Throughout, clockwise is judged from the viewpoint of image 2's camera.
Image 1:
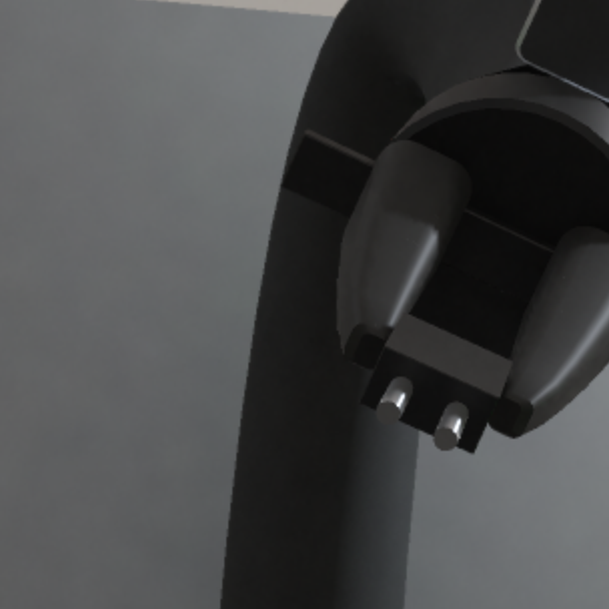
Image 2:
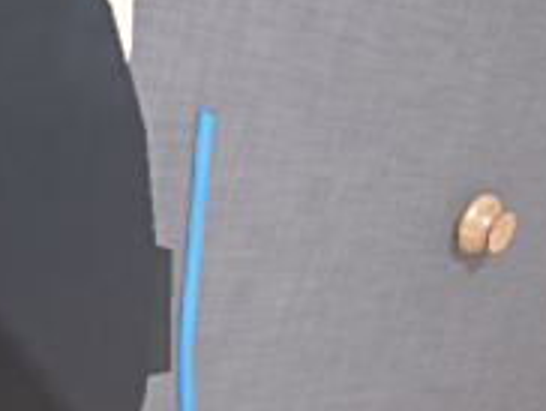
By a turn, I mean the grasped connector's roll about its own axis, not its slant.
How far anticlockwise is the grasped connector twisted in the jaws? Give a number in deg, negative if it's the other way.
-1
